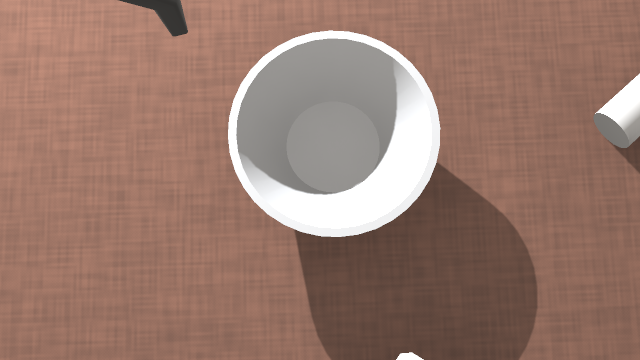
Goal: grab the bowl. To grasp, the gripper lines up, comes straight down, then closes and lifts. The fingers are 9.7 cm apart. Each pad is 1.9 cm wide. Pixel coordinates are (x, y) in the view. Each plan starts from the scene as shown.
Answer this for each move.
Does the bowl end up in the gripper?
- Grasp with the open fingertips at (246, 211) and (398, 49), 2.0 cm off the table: Yes.
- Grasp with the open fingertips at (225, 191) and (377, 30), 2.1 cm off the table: Yes.
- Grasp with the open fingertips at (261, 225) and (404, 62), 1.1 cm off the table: Yes.
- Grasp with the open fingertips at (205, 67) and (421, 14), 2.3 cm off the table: No.
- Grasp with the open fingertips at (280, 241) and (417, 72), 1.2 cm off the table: Yes.
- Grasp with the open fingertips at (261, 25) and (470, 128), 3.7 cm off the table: No.
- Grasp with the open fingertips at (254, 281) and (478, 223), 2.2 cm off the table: No.
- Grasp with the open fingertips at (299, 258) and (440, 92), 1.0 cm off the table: Yes.
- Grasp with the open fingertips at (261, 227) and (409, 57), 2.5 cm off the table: Yes.
